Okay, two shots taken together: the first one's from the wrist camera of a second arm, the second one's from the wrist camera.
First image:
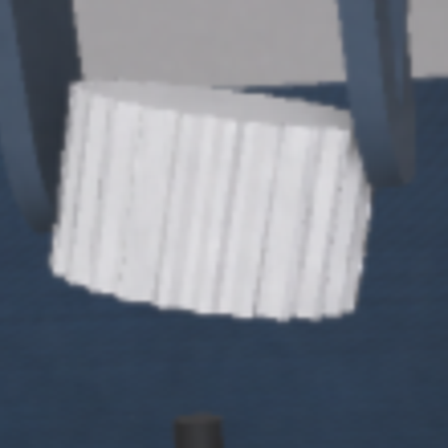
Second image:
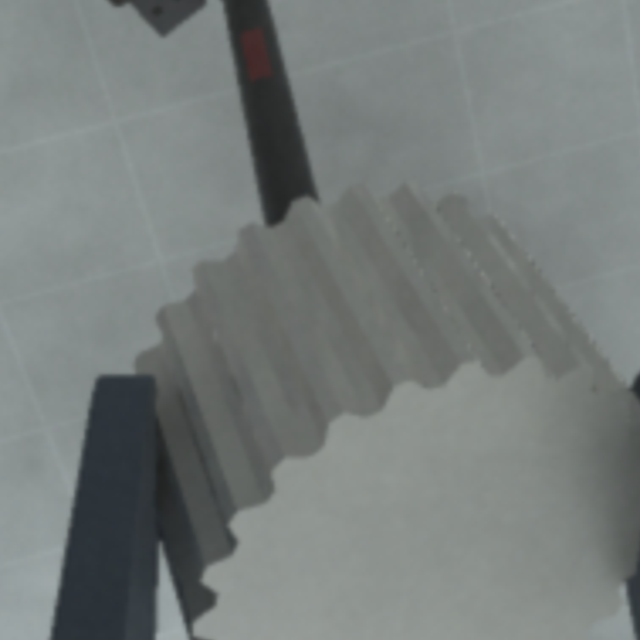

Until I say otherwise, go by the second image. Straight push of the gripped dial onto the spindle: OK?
Not yet. Swing the gripped dial's back end 10 deg to the left and 3 deg nearer to the camera, pivoting on its leading end. Shift the gripped dial 1 mm to the left. Then slide it straight on.
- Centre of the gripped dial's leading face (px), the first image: (202,284)
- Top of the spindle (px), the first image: (197,418)
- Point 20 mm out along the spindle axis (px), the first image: (190,238)
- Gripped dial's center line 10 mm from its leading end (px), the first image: (215,193)
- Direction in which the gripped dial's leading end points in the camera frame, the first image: [-0.11, 0.94, 0.32]
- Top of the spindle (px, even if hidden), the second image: (302,259)
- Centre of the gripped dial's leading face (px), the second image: (341,368)
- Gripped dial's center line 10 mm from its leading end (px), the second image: (389,461)
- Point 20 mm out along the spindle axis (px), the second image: (339,424)
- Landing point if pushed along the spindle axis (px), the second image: (314,251)
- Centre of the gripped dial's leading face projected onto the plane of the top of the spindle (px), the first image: (208,417)
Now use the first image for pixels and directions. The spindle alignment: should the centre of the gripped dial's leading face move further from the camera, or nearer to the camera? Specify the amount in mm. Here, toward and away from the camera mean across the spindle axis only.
0 mm
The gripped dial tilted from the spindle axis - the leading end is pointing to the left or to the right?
Left
